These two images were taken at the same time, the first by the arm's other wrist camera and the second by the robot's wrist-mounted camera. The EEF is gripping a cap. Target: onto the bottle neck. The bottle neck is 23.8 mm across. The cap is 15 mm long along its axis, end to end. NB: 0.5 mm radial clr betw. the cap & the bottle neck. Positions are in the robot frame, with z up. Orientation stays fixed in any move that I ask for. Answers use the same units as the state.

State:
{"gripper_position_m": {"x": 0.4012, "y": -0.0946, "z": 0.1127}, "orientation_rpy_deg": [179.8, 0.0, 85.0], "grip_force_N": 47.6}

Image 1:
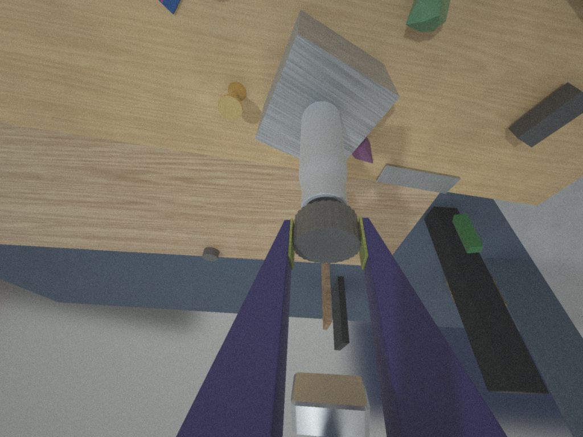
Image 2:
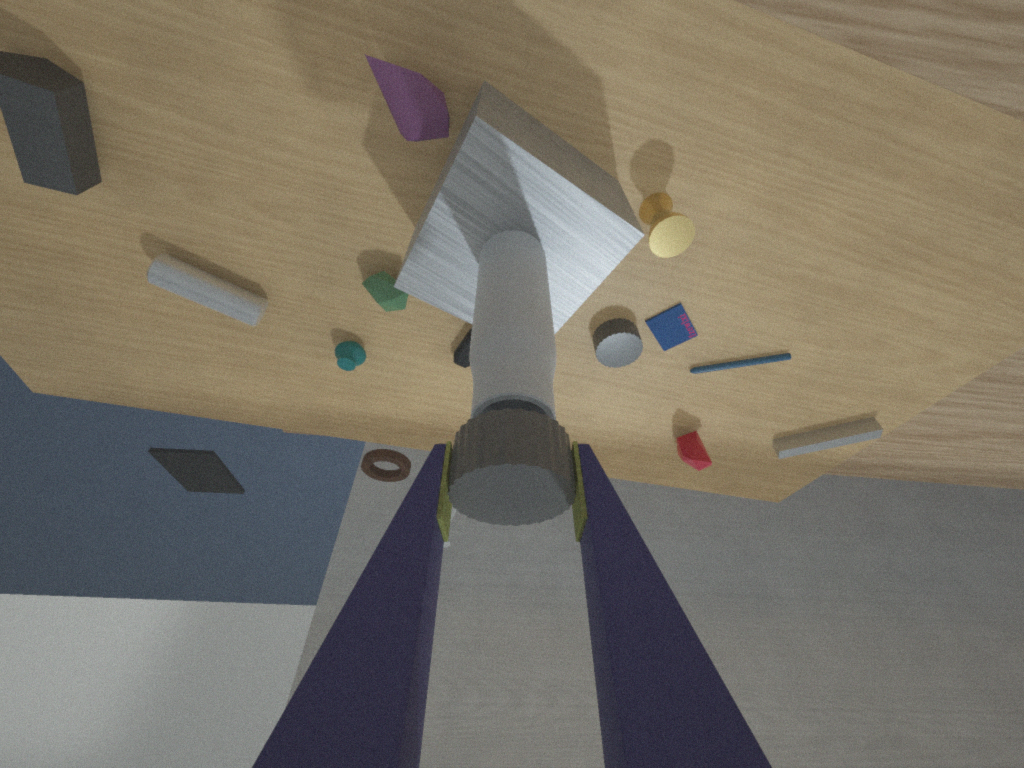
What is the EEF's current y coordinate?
-0.0946
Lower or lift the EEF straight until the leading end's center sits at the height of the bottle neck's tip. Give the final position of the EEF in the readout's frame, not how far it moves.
{"x": 0.4012, "y": -0.0946, "z": 0.1051}
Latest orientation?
[179.8, 0.0, 85.0]
